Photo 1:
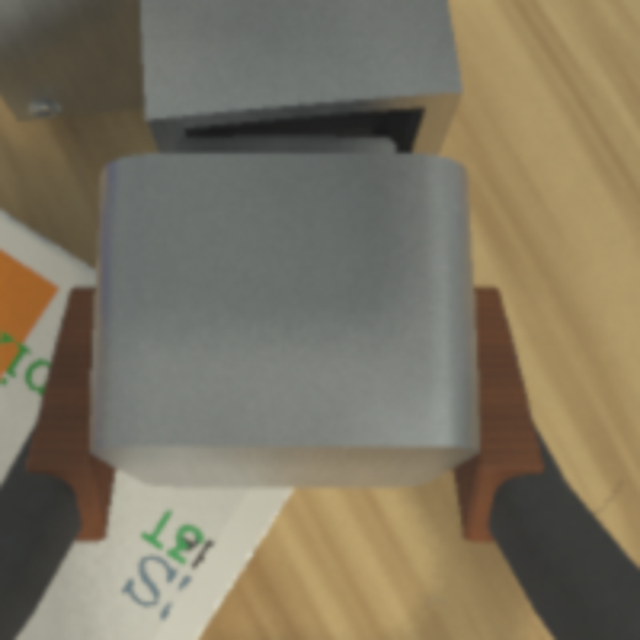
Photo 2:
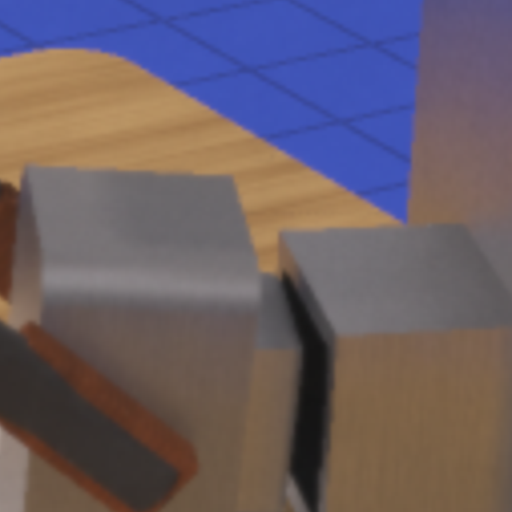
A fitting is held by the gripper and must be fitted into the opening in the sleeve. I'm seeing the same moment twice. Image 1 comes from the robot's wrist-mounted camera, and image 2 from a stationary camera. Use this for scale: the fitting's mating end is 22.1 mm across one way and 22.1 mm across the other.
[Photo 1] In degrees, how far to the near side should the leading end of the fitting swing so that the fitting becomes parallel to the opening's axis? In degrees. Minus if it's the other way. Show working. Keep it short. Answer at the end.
If it were straight, the fitting would be seen about 72° from end-on
It's seen about 68° from end-on
Its back end leans 72 - 68 = 4° to the near side, so its leading end points to the far side
Answer: 4
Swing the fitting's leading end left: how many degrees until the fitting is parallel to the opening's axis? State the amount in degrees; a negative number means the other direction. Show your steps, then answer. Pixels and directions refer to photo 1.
Leading end at [284, 174]
30 mm back along its center line: [284, 445]
If it were straight, that would be at [311, 445]
The difference has a component of 26.1 px left
At about 9.56 px/mm, that's 26.1 / 9.56 = 2.7 mm
Its back end leans asin(2.7 / 30) = 5° that way, so its leading end points right
Answer: 5
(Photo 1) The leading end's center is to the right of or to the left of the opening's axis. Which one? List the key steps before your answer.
Leading end at [284, 174], opening at [304, 157]
Gap along the axis ≈ 1.7 mm
Pushed straight in, it lands at [283, 160]
Its miss has a component of 21.5 px left
Scale that way ≈ 9.0 px/mm
Offset = 21.5 / 9.0 = 2.4 mm
Answer: Left
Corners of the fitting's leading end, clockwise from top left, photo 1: [181, 137], [388, 137], [371, 207], [197, 207]
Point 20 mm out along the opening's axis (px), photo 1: [323, 334]
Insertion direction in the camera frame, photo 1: [-0.09, -0.98, 0.17]
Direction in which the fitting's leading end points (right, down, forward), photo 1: [0.00, -0.97, 0.22]
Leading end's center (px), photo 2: [282, 392]
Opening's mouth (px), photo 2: [300, 397]
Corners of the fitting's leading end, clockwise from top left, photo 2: [280, 278], [303, 353], [284, 508], [263, 429]
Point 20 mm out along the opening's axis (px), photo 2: [141, 405]
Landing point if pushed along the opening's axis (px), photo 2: [295, 391]
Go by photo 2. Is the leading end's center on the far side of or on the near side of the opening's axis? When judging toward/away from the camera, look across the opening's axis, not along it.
Far side
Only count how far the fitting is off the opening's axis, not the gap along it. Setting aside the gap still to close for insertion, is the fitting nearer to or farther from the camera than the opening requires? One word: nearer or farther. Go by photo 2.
farther
